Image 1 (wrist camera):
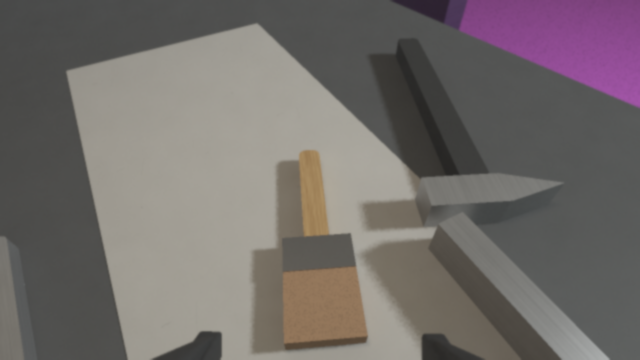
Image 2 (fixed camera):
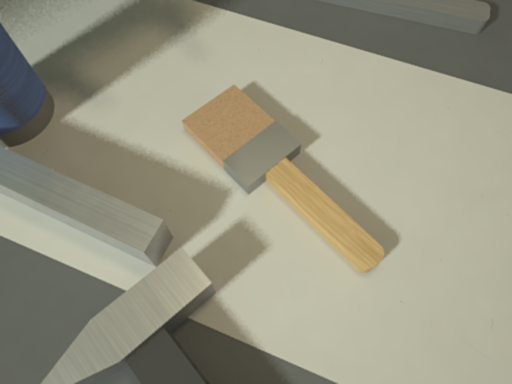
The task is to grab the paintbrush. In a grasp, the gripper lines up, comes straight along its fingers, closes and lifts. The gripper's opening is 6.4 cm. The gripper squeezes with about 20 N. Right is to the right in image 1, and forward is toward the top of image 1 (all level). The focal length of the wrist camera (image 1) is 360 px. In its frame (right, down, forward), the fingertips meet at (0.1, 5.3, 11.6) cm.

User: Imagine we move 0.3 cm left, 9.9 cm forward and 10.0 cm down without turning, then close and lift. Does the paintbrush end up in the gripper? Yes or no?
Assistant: Yes

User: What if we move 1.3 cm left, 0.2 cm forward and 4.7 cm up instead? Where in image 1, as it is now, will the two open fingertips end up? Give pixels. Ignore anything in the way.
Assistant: (125, 269) and (404, 272)

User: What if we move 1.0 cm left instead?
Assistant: (191, 344) and (389, 346)
